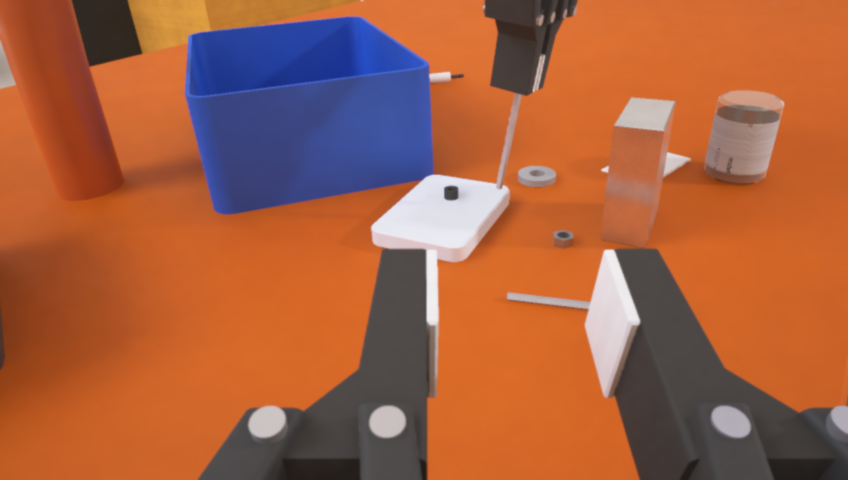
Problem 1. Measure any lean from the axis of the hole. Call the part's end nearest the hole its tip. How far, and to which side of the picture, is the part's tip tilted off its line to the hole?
10° to the left

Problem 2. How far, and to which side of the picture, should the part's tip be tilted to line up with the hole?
10° to the right

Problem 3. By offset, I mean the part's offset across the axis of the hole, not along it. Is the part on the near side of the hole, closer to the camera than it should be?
Yes

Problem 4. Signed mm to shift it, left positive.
26.4 mm

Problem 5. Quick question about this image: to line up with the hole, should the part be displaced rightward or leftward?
It should be displaced leftward.
